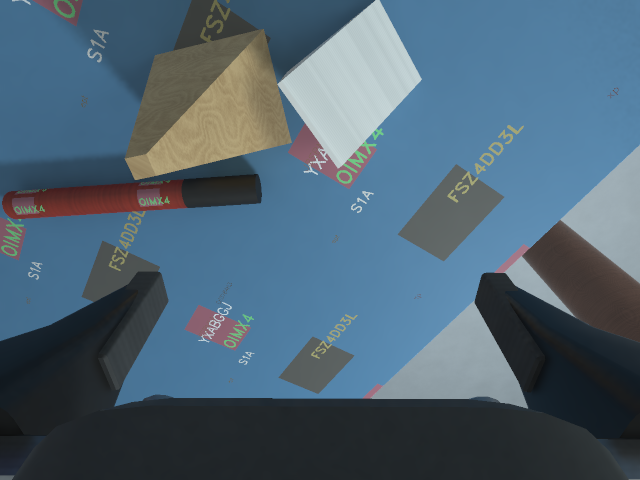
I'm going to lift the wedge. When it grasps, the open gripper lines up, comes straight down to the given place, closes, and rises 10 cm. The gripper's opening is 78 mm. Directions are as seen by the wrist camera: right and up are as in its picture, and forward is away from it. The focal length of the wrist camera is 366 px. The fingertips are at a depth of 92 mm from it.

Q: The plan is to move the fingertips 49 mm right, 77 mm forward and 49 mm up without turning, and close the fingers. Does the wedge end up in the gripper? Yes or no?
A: No

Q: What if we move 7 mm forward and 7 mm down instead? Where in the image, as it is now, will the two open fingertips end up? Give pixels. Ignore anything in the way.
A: (178, 309) and (466, 310)

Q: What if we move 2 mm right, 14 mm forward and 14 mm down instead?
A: (192, 330) and (461, 331)

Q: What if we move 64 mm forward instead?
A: (229, 266) and (412, 267)
